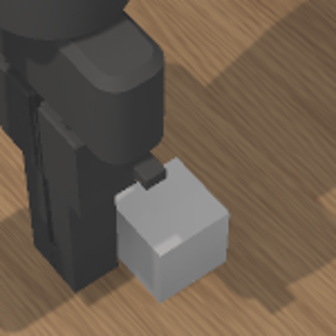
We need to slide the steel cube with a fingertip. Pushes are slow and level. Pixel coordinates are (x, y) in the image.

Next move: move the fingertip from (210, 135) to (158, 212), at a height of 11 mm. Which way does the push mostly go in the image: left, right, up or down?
down

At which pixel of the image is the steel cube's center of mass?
(168, 230)

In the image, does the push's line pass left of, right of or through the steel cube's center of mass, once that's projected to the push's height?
Left of it

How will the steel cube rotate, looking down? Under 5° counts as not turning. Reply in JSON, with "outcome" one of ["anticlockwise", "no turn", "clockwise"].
{"outcome": "anticlockwise"}
